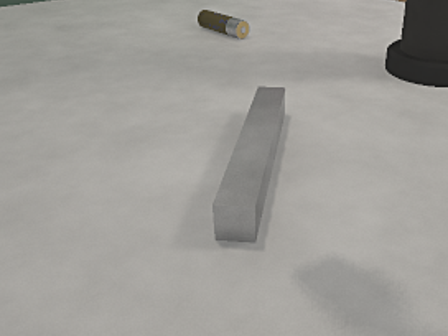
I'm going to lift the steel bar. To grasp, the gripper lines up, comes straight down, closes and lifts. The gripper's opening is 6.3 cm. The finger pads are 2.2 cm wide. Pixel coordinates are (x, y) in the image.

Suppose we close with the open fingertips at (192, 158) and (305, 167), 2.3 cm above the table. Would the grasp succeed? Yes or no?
No
